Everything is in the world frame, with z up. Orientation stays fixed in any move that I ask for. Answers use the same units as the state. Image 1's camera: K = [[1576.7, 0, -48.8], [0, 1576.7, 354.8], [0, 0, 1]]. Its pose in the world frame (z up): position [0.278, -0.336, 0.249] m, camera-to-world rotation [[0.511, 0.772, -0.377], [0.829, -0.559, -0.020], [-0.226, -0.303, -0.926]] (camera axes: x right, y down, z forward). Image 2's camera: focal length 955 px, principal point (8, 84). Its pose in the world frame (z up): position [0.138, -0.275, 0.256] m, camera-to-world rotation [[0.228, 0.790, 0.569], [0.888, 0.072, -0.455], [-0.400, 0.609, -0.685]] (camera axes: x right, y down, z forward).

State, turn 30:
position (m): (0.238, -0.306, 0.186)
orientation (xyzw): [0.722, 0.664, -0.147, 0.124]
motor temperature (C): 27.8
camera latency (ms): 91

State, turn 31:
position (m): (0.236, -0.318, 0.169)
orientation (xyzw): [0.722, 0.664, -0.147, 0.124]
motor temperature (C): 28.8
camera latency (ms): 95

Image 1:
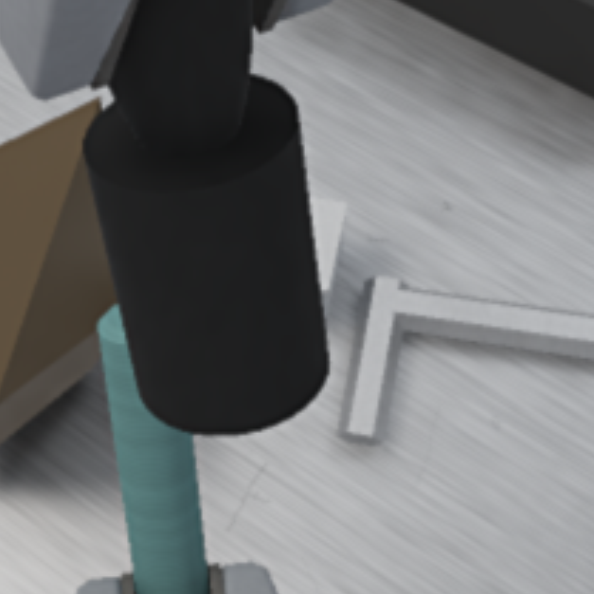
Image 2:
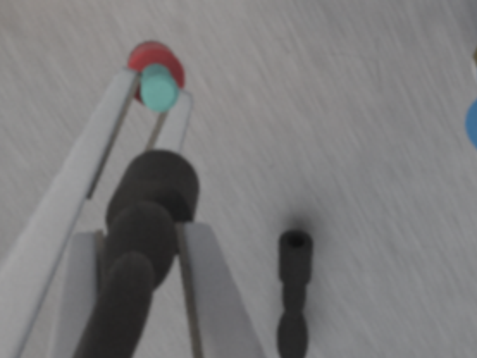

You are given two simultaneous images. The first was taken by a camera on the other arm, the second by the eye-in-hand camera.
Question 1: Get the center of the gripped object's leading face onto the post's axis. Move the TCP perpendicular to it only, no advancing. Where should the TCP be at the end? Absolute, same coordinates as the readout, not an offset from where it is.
(0.223, -0.319, 0.161)
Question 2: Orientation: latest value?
[0.722, 0.664, -0.147, 0.124]
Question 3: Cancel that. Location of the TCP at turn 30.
(0.238, -0.306, 0.186)
